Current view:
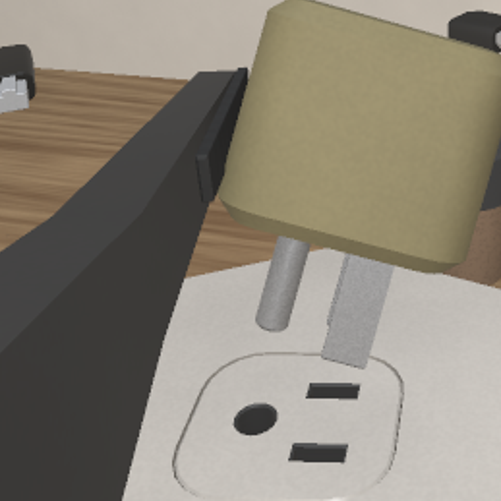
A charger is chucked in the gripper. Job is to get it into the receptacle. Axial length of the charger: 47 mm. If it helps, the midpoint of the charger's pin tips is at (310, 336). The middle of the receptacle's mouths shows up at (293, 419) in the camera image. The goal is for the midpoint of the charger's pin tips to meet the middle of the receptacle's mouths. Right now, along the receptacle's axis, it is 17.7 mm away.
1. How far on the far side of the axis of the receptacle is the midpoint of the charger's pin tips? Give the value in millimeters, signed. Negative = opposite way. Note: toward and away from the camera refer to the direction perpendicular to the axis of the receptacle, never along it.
-3.9
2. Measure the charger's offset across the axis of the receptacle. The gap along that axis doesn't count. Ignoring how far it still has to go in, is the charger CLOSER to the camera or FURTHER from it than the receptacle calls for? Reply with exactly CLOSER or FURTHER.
CLOSER
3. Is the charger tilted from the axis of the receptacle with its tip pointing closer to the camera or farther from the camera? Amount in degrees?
15° closer
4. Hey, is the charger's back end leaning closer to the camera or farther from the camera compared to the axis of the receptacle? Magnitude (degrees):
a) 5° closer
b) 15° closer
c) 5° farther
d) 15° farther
d
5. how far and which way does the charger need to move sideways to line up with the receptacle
3.7 mm left
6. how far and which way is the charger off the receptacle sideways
3.7 mm right
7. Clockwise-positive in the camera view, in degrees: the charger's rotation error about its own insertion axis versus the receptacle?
-5°
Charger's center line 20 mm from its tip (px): (347, 203)
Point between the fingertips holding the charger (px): (376, 80)
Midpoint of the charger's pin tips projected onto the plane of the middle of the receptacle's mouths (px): (319, 433)
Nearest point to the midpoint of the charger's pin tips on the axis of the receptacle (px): (282, 324)
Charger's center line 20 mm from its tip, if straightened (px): (298, 215)
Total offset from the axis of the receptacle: 5.4 mm
